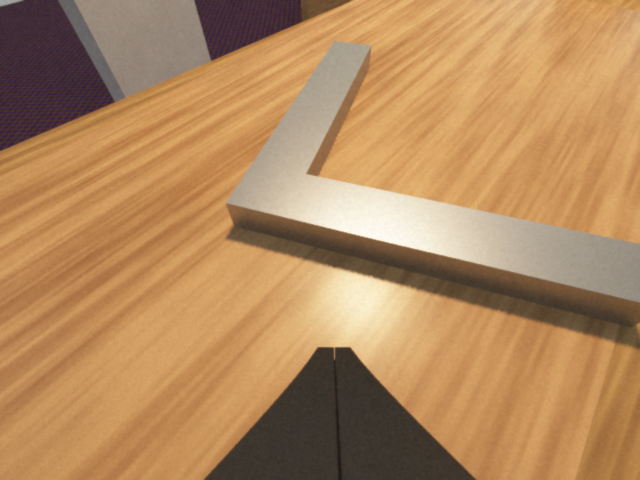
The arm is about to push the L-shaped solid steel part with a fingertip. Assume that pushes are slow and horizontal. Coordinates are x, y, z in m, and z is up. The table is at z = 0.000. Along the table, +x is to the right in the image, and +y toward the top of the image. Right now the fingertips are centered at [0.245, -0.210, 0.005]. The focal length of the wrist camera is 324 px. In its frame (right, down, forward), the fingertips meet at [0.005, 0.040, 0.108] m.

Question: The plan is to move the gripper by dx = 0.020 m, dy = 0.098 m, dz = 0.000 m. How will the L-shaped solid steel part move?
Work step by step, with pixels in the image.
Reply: The push goes from [333, 359] to [367, 163].
In the image, it goes mostly up.
The center of mass is at [365, 164].
The push's line passes through the center of mass.
Pushing up, through the center of mass, slides it with almost no turn.
Answer: It slides along with almost no turn.

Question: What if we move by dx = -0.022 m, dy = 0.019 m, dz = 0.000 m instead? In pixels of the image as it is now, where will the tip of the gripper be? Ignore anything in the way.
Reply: [272, 308]
